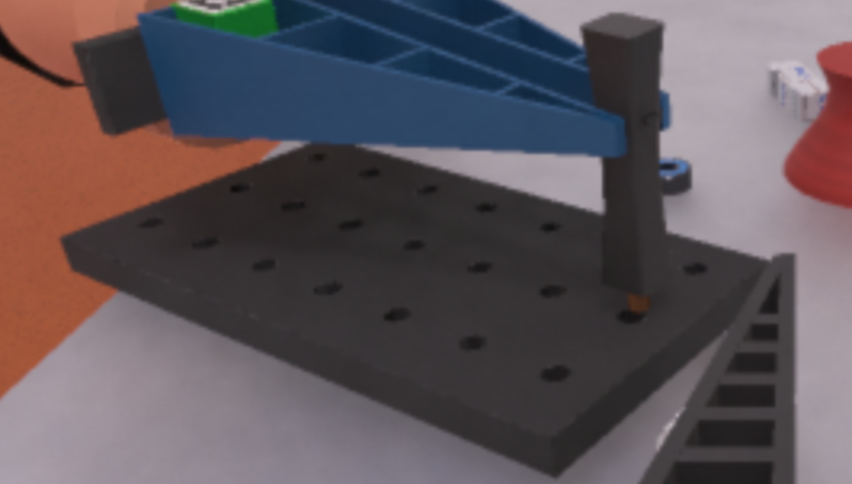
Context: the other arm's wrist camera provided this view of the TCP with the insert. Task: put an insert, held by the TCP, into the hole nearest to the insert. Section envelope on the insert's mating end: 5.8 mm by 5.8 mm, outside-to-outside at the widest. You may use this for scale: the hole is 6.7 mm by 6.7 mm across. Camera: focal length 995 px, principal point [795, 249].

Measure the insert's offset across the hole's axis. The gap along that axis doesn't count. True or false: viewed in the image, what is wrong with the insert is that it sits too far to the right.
True
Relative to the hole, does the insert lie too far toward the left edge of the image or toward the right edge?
It lies too far toward the right edge.
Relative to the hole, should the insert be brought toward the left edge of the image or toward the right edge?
It should be brought toward the left edge.
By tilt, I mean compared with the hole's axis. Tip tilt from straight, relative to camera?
2° away from the camera.
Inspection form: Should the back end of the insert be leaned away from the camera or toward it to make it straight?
The back end should be leaned 2° away from the camera.
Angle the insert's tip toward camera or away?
toward
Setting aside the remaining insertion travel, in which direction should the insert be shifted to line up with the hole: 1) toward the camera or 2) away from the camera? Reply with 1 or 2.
1
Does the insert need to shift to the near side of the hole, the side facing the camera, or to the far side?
near
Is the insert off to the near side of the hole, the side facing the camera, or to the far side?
far
